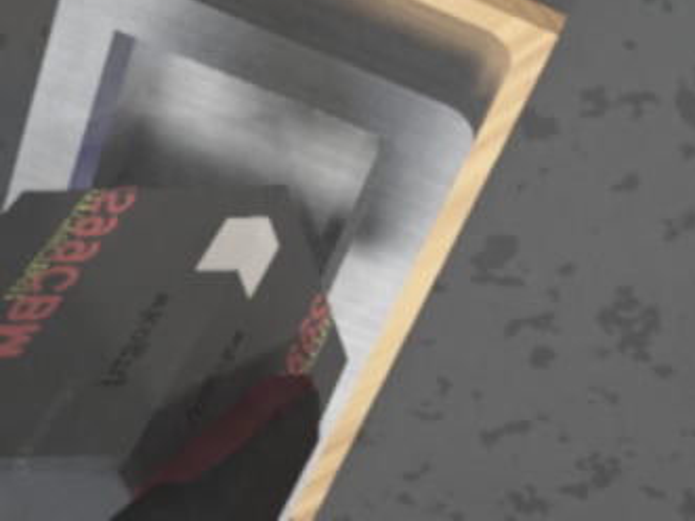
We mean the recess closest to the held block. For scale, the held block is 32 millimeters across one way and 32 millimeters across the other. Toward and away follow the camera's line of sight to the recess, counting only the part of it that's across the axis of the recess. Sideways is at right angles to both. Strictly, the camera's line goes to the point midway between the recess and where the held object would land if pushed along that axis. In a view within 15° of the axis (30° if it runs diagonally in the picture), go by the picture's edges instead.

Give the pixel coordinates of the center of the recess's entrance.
[222, 186]

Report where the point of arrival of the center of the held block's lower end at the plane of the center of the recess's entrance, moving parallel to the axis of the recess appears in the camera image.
[237, 218]

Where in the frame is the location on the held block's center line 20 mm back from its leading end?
[111, 413]

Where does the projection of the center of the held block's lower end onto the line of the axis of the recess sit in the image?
[181, 240]

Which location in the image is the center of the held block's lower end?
[198, 273]

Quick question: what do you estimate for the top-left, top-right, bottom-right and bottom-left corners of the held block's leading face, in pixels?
[38, 190], [284, 185], [342, 348], [120, 353]

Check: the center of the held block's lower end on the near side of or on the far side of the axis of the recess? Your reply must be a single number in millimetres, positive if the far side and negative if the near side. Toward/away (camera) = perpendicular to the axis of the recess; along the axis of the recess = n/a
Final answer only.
3.9

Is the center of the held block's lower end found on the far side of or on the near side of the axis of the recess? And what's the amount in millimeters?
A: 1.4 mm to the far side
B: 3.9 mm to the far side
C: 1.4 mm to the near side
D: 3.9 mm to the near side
B

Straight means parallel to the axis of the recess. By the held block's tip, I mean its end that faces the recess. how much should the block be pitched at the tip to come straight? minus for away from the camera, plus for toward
-1.9°

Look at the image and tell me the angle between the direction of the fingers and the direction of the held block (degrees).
29.4

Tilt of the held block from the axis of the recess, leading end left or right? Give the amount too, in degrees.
3.6° left

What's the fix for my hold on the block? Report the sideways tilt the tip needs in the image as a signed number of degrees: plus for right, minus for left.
3.6°

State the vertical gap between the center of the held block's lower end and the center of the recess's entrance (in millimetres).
10.1

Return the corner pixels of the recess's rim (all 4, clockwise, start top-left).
[127, 47], [378, 148], [306, 308], [73, 222]

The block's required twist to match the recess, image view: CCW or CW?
CW

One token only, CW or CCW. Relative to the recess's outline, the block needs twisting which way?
CW
